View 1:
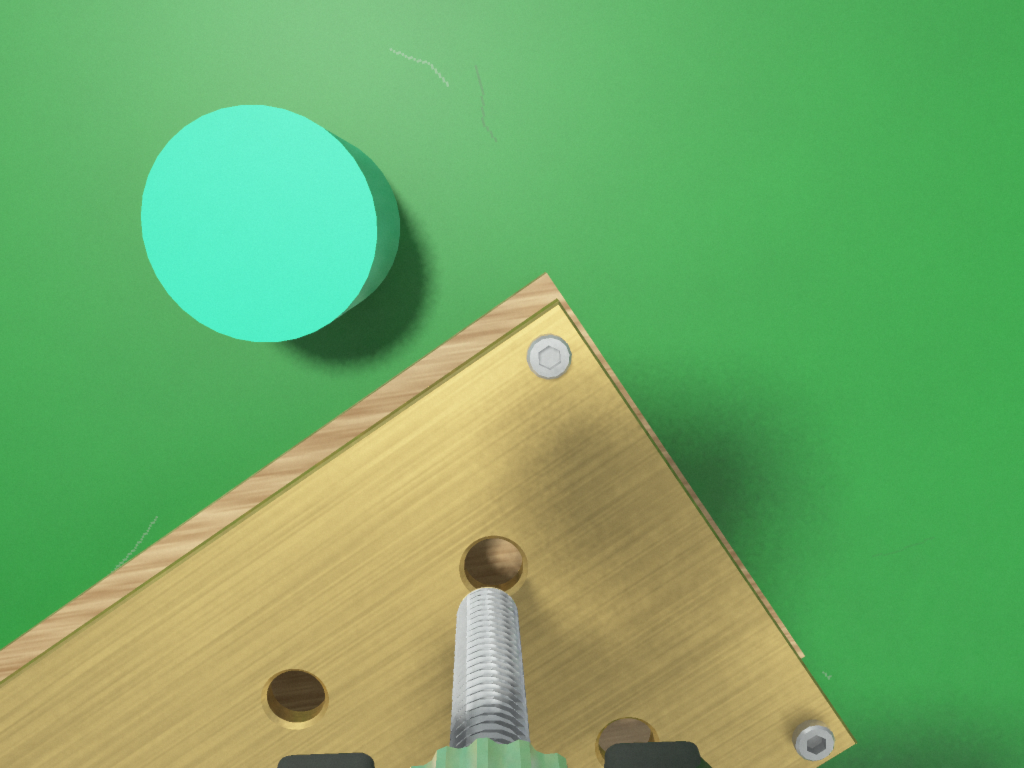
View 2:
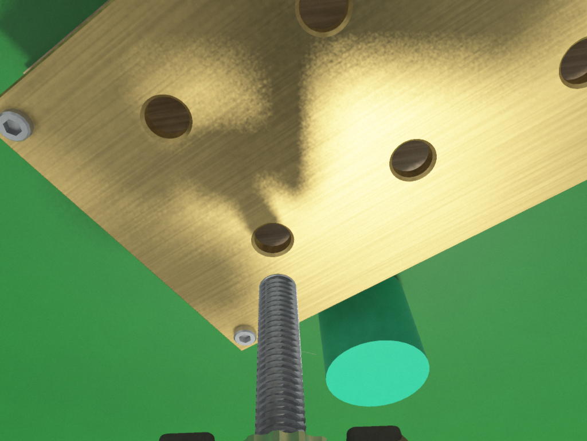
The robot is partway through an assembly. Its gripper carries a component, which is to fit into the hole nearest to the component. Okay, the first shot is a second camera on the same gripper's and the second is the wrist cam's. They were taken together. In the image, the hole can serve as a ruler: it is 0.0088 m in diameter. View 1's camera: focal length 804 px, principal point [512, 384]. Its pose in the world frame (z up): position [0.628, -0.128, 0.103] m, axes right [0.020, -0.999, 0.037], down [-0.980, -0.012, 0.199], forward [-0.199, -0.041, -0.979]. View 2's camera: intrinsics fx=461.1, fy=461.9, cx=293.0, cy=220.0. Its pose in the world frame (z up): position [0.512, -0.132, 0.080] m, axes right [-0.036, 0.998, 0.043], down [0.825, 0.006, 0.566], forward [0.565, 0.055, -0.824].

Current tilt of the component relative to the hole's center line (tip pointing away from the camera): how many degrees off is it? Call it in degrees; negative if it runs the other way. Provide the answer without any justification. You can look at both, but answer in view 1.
-1

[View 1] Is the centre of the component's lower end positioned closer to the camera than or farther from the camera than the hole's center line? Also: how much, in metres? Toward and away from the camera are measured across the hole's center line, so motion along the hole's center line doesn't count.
0.001 m closer

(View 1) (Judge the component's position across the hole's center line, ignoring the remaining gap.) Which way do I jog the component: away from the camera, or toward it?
away

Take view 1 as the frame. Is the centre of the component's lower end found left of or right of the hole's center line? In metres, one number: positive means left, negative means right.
+0.001

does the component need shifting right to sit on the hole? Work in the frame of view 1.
yes
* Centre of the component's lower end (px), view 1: [487, 613]
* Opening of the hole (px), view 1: [493, 568]
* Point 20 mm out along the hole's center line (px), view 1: [496, 637]
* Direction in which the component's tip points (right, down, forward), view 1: [-0.04, -0.21, 0.98]
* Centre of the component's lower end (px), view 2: [277, 287]
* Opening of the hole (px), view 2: [272, 240]
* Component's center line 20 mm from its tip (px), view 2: [279, 365]
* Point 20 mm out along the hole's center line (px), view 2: [273, 300]
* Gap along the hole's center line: 0.015 m
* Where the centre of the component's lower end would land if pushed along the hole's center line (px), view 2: [276, 242]
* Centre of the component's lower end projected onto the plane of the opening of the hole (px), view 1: [486, 563]

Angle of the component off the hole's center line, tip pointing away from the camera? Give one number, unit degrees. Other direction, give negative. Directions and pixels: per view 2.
+1

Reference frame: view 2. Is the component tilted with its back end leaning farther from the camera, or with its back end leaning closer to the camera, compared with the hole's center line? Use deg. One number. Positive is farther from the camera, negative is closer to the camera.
-1
